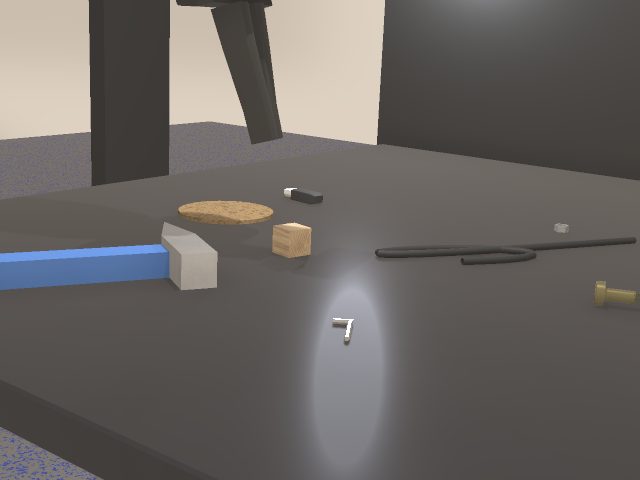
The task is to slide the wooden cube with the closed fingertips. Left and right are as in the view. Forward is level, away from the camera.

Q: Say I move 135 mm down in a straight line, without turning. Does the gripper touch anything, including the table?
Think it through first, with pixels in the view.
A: Path of the gripper's tip: [267, 141] to [262, 294]
Height above the table: 103 mm to -31 mm
After 102 mm, a finger hits the table at [251, 259].
Answer: Yes.
